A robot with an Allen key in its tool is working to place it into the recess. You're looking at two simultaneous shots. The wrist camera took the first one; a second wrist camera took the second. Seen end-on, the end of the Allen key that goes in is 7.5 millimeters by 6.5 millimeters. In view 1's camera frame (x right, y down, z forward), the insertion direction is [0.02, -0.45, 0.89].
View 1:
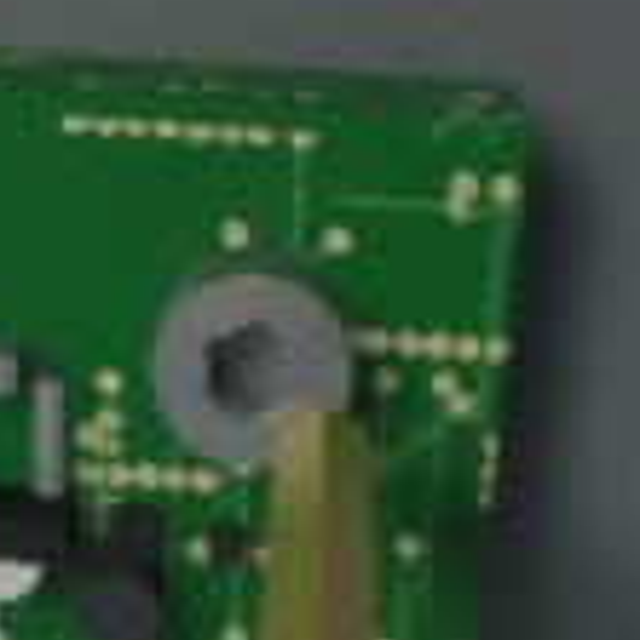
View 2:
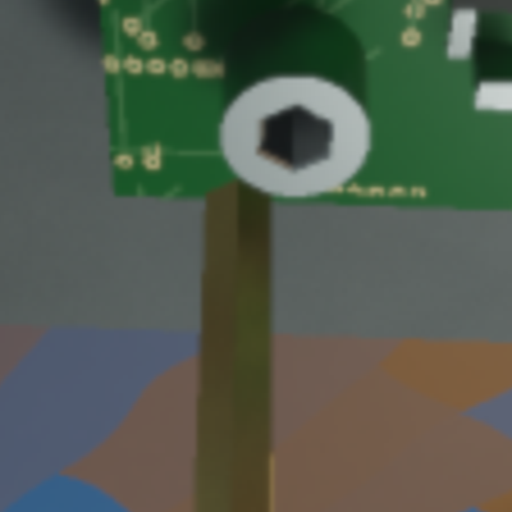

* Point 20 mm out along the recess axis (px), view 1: (241,459)
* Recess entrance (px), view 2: (295,138)
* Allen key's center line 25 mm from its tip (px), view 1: (318,606)
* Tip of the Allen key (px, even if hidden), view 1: (322,449)
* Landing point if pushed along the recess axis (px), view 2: (241,122)
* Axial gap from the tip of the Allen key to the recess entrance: 11.5 mm

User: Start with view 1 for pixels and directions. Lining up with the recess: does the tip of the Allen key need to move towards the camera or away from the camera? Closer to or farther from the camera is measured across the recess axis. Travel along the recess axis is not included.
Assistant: Towards

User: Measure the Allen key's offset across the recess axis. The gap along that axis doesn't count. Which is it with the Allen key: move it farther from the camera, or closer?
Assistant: Move it closer to the camera, 1.8 mm.
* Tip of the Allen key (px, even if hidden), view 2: (239,206)
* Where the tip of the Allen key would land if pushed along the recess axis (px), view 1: (323,401)
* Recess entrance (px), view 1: (252,373)

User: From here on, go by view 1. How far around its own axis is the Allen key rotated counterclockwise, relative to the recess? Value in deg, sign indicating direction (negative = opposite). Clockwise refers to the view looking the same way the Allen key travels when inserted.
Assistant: 3
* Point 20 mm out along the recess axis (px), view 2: (294,288)

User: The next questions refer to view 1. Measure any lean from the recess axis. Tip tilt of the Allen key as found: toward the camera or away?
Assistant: As found, the tip is tilted 3° toward the camera.

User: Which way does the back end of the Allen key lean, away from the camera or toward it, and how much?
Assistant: Away from the camera, 3 degrees.
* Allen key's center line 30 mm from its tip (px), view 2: (234,442)

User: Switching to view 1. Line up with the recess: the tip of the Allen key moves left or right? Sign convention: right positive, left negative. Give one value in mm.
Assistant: -5.5

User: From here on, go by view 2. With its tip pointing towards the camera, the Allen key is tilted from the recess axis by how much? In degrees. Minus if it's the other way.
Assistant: -3

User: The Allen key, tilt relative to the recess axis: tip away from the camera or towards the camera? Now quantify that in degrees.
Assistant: Away, 3°
